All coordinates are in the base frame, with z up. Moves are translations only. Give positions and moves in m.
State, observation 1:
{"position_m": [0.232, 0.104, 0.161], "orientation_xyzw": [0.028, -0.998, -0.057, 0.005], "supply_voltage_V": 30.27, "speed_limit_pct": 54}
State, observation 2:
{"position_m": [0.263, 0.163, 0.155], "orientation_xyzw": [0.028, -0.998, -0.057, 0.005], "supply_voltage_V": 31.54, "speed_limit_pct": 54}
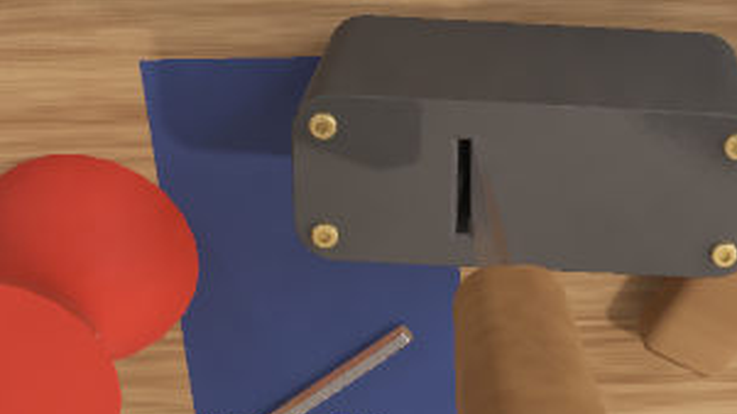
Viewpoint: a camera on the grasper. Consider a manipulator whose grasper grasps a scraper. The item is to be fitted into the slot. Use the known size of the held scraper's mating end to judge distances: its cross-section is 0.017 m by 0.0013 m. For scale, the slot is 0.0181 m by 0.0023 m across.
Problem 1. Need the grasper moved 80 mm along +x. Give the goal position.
[0.343, 0.163, 0.155]
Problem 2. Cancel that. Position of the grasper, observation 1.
[0.232, 0.104, 0.161]
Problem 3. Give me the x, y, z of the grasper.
[0.263, 0.163, 0.155]
